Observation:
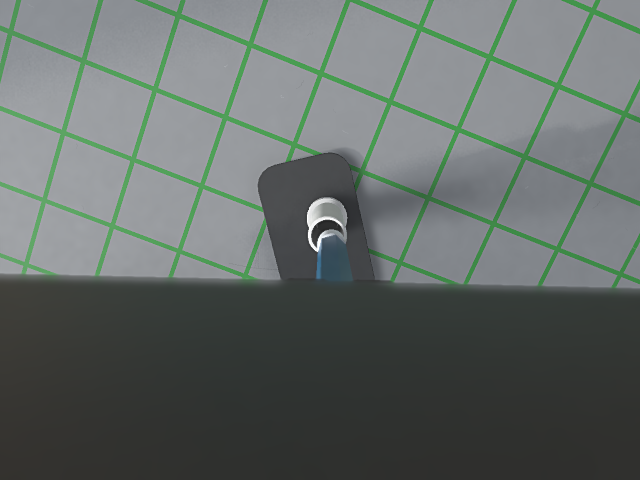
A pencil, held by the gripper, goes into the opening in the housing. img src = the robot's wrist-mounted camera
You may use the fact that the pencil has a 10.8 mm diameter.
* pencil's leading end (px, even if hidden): [331, 242]
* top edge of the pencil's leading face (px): [331, 231]
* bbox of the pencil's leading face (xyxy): [320, 231, 342, 253]
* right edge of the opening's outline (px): [344, 235]
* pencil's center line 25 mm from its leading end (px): [332, 257]
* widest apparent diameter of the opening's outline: 33 px
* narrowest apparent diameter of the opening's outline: 32 px
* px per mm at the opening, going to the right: 2.5
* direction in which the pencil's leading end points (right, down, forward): [0.01, -0.20, 0.98]

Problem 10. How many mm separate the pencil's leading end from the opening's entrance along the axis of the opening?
Unclear when looking along the axis: roughly 0 to 14 mm. A look from the side would help.
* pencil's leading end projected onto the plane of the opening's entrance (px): [331, 242]

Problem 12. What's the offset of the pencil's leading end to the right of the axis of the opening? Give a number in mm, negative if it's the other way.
1.5

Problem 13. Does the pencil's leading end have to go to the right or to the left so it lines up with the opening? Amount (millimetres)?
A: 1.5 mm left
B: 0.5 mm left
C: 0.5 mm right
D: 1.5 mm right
A

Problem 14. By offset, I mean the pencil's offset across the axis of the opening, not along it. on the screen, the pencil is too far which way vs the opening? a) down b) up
a

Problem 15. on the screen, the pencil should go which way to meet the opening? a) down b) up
b
